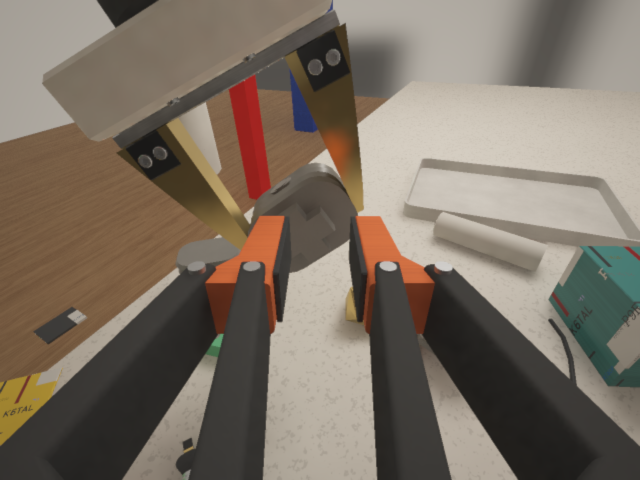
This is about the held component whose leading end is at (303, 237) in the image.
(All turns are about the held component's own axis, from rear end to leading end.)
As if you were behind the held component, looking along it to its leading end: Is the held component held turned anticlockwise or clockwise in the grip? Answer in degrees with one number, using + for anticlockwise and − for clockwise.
-9
